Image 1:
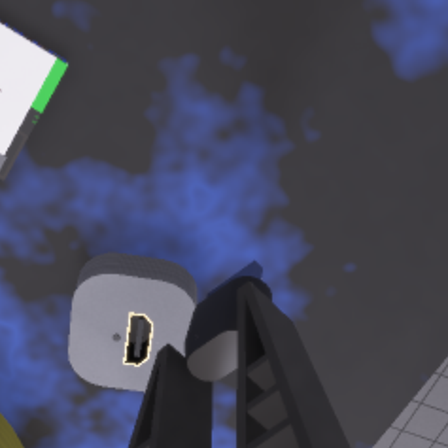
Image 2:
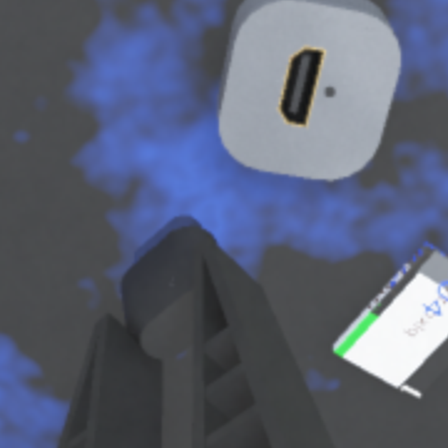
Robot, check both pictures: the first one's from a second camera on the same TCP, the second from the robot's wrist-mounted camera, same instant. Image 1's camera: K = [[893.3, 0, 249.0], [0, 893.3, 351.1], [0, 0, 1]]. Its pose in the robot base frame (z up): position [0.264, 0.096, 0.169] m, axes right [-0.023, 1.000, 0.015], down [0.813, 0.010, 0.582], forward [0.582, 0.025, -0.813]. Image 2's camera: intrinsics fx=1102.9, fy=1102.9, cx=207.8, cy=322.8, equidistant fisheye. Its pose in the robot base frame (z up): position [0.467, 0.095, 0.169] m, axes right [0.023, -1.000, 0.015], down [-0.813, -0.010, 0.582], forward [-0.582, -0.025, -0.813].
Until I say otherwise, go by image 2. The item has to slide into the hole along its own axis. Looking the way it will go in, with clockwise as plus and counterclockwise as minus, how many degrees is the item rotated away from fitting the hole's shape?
+38°

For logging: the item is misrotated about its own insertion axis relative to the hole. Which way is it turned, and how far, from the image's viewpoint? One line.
clockwise 38 degrees

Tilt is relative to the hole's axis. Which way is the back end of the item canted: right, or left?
It's canted right.

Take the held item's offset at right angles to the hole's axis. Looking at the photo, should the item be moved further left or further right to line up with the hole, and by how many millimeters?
Further right, 26.2 mm

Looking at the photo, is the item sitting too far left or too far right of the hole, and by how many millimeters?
Too far left, 26.2 mm

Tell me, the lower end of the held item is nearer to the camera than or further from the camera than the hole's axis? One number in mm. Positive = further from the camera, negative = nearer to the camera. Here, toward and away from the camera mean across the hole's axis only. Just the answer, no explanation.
22.1

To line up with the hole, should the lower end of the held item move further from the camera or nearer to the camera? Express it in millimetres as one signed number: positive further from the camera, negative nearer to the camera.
-22.1
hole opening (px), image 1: (138, 340)
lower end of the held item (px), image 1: (237, 283)
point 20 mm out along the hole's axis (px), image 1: (131, 390)
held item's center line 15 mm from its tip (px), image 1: (228, 322)
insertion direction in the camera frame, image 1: [-0.02, -0.58, 0.81]
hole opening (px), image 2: (300, 86)
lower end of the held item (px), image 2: (163, 240)
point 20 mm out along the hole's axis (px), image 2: (310, 135)
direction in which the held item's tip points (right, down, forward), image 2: [-0.14, -0.56, 0.82]
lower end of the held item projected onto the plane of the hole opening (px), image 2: (164, 204)
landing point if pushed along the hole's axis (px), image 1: (237, 253)
